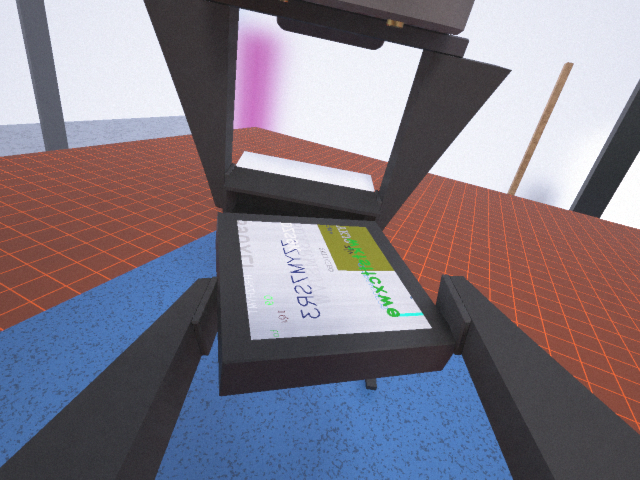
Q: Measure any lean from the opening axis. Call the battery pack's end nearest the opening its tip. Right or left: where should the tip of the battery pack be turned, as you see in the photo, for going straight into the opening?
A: right

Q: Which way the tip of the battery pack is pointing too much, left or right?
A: It points too much to the left.

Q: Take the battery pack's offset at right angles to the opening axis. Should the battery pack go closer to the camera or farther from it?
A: Farther

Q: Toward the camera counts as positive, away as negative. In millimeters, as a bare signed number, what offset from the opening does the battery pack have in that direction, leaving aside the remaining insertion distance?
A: 8.3

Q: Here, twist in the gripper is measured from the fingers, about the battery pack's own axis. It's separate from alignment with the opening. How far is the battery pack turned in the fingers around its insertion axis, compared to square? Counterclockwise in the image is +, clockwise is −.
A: -15°

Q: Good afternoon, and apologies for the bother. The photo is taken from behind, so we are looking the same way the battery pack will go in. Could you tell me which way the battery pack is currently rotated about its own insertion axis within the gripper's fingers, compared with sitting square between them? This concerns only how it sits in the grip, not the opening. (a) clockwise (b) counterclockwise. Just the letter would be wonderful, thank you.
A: a

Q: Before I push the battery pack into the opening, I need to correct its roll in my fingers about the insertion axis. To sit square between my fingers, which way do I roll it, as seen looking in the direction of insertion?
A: Counterclockwise

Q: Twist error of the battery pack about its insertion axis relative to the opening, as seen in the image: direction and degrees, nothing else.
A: clockwise 2°

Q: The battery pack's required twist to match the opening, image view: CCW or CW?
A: CCW

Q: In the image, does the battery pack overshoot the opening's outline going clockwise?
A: Yes.
